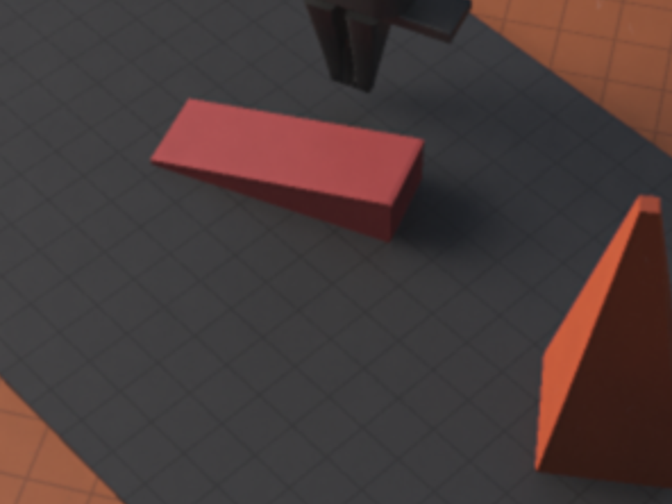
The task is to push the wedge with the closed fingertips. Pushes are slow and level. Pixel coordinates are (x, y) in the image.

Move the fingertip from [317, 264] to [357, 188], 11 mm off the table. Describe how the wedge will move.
It slides, and turns counterclockwise by about 15° (seen from above).
